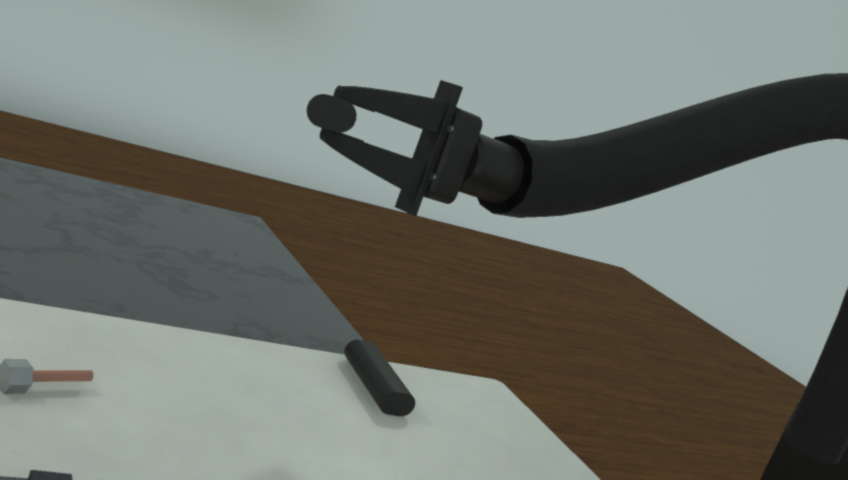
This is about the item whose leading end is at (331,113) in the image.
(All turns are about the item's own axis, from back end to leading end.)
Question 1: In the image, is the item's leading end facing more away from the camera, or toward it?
Toward

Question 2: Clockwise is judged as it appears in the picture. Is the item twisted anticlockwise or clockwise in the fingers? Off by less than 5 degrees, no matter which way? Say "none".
none
